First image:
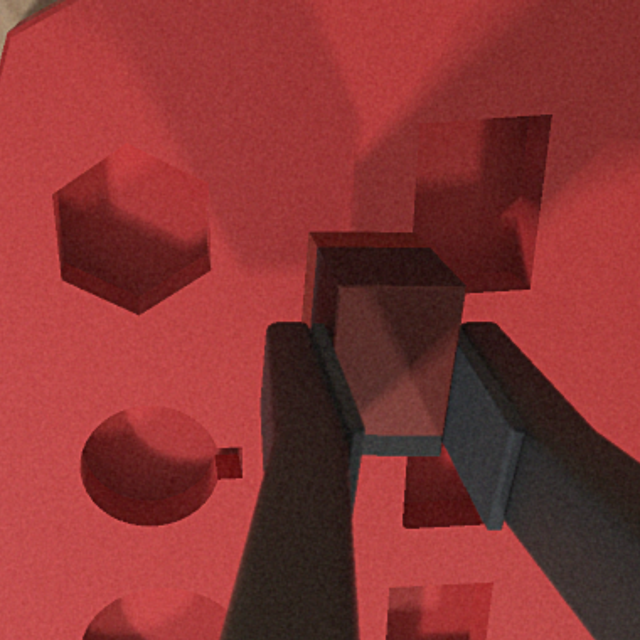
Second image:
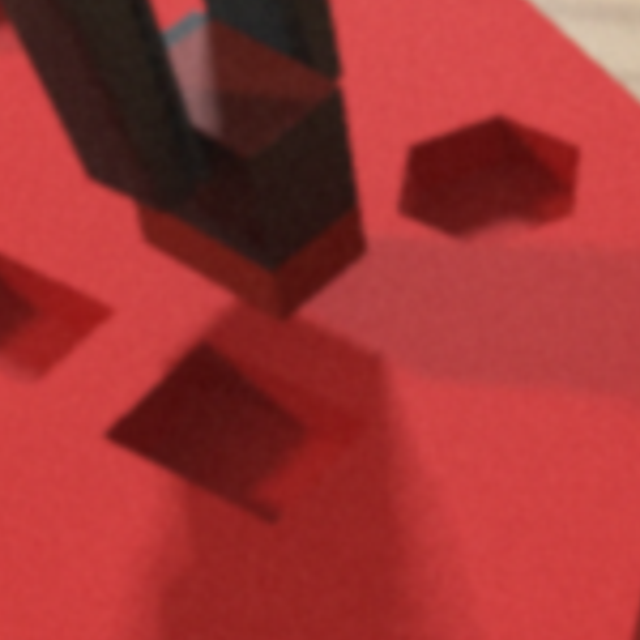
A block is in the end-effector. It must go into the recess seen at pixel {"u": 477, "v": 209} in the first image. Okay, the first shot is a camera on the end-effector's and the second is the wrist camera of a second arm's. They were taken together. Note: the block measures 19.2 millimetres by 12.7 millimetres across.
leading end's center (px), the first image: [353, 307]
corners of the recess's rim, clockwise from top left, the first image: [419, 123], [552, 114], [530, 289], [408, 297]
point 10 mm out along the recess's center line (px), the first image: [504, 233]
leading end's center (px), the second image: [256, 249]
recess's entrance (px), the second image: [237, 428]
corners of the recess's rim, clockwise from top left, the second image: [99, 436], [203, 339], [374, 421], [273, 525]
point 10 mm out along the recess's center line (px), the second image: [215, 357]
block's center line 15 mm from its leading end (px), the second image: [231, 133]
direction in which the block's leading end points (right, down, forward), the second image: [-0.02, 0.60, 0.80]
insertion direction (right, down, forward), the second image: [0.02, 0.60, 0.80]
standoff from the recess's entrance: 6 mm
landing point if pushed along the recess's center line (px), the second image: [268, 295]
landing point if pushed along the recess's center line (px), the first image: [343, 289]
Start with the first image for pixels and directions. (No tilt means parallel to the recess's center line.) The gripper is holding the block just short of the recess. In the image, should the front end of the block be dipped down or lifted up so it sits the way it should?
up
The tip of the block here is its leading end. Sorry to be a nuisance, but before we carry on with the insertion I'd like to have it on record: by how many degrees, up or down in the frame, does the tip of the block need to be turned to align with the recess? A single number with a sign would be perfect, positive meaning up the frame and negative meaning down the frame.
+2°
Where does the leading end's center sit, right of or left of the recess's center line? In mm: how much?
16 mm left
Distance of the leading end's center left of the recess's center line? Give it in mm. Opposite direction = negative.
16
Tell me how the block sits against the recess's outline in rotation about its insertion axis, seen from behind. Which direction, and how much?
Clockwise, 4 degrees
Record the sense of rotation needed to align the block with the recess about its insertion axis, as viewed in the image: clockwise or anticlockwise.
anticlockwise
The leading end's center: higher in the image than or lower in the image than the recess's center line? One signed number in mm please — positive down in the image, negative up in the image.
11
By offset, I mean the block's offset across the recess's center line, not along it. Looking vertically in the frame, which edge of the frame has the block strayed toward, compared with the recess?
The bottom edge
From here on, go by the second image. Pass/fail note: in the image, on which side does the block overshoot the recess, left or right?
Right
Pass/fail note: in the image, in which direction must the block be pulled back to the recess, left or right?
Left
